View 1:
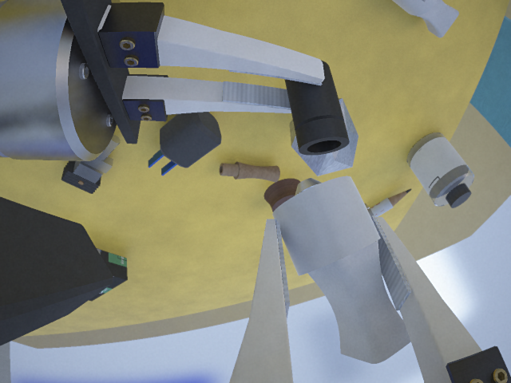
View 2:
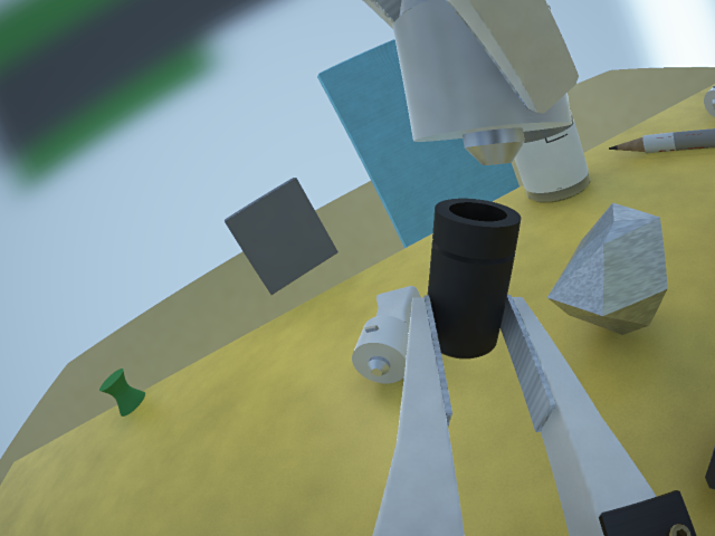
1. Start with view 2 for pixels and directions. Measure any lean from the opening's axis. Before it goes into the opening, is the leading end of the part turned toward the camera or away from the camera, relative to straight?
toward

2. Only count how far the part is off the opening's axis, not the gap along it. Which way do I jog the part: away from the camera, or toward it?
away

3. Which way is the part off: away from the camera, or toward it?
toward

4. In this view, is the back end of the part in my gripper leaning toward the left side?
Yes

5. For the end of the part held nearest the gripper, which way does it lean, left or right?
left

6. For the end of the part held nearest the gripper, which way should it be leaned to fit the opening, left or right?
right

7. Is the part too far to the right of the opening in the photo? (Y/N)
Y
